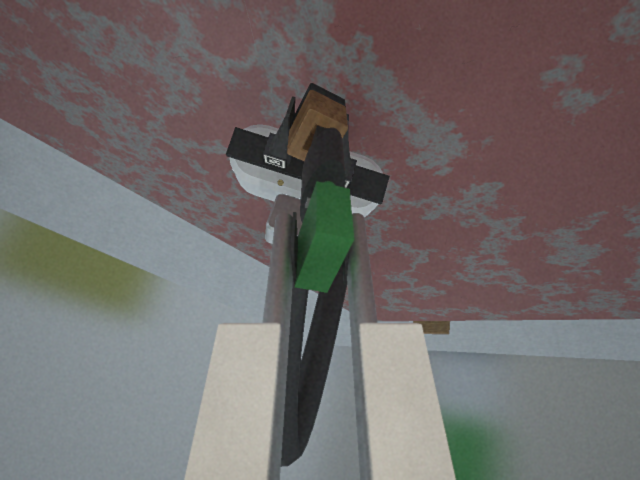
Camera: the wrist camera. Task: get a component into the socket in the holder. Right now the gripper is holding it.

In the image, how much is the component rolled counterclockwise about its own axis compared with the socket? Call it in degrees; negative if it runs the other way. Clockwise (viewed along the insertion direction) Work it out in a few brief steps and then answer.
Across its leading end, its midline runs from (313, 138) to (329, 142)
Matched to the socket, that would run from (313, 137) to (328, 144)
So it's rolled about 11° counterclockwise
=> 11

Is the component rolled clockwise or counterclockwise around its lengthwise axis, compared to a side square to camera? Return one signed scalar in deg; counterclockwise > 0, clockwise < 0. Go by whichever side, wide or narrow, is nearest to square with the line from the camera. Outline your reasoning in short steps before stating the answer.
Across its leading end, its midline runs from (313, 138) to (329, 142)
Square to the camera, that would run from (312, 140) to (330, 140)
So it's rolled about 16° clockwise
=> -16

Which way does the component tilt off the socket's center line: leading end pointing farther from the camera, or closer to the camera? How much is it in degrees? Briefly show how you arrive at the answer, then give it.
Leading end at (321, 140)
50 mm back along its center line: (321, 206)
If it were straight, that would be at (321, 206)
The difference has a component of 0.0 px farther from the camera
At about 1.87 px/mm, that's 0.0 / 1.87 = 0.0 mm
Its back end leans asin(0.0 / 50) = 0° that way
=> 0 degrees

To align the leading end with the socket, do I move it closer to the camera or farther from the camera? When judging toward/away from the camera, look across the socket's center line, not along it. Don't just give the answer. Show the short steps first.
Leading end at (321, 140), socket at (316, 141)
Gap along the axis ≈ 6.1 mm
Pushed straight in, it lands at (321, 134)
Its miss has a component of 6.8 px closer to the camera
Scale that way ≈ 1.73 px/mm
Offset = 6.8 / 1.73 = 3.9 mm
=> farther

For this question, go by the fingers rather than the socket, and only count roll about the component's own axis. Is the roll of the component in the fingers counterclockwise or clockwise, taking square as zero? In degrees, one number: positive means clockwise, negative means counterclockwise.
16
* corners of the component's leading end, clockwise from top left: (317, 125), (334, 129), (325, 154), (309, 150)
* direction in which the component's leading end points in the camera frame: [0.00, -0.72, 0.69]
